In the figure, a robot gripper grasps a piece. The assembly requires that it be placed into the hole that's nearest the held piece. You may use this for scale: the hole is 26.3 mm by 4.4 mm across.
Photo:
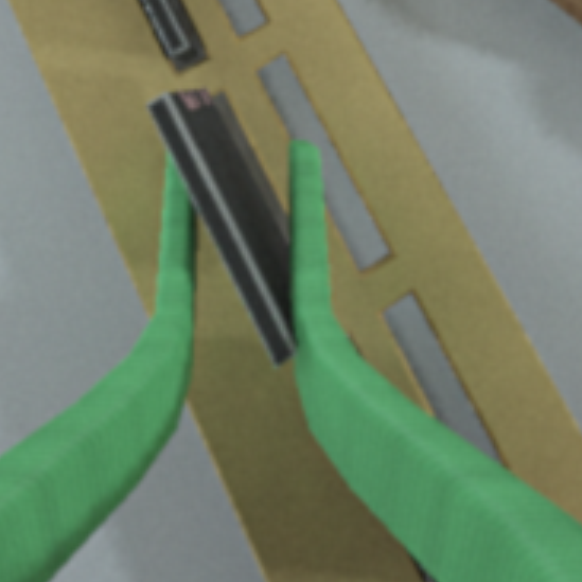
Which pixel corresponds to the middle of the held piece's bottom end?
(248, 186)
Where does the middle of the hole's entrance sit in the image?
(259, 199)
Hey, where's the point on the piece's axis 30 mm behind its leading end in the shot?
(219, 221)
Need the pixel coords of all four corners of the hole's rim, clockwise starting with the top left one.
(194, 107), (223, 89), (328, 296), (297, 317)
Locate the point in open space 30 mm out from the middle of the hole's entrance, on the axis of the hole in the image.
(263, 229)
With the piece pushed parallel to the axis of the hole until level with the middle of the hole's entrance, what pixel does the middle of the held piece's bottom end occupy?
(248, 182)
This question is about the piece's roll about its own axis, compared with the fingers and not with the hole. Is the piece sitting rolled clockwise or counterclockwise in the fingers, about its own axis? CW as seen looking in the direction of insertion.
Counterclockwise
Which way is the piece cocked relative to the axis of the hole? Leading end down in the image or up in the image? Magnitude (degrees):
Up, 1°
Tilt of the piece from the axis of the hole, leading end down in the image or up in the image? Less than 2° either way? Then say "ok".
ok
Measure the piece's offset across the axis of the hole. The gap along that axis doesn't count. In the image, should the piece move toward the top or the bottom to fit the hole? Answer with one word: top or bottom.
bottom
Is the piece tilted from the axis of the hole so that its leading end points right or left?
Right
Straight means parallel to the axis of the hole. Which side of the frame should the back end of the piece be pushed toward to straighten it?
Right
